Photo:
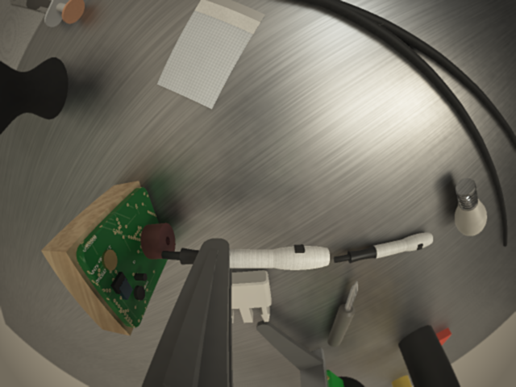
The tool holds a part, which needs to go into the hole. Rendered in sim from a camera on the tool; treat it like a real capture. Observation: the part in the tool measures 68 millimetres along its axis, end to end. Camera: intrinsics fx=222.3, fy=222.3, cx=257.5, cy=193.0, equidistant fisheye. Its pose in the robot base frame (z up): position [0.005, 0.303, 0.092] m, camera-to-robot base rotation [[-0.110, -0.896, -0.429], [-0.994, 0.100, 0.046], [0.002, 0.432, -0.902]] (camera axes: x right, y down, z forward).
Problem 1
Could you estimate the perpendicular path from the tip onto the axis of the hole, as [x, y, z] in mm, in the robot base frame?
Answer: [-0.1, 0.0, -10.1]
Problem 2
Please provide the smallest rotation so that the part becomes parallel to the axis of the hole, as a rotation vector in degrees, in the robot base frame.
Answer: [0, 0, 8]
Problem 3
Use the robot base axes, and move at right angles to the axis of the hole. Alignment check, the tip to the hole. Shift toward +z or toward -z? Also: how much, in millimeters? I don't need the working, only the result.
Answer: -z, 10.1 mm
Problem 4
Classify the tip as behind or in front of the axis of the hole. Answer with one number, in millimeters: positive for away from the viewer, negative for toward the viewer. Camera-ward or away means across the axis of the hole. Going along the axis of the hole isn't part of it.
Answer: -8.1
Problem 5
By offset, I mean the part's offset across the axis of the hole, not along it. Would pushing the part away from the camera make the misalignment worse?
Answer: No
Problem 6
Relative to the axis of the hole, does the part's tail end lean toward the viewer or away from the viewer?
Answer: Away
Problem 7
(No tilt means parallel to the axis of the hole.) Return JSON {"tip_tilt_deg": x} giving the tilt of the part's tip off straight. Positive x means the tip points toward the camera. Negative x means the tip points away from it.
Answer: {"tip_tilt_deg": 5}
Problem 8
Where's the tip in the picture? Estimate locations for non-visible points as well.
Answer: (163, 254)
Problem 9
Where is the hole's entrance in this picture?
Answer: (167, 240)
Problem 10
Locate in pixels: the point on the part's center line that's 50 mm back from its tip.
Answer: (283, 258)
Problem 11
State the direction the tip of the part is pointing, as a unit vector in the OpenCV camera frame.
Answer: [-1.00, 0.00, 0.00]
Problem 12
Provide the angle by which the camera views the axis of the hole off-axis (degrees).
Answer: 62°
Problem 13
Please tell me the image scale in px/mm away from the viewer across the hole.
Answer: 1.0
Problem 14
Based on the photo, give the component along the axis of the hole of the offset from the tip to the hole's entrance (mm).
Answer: 1.3 mm
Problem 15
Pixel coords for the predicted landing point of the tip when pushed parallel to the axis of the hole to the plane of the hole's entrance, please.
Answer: (160, 254)
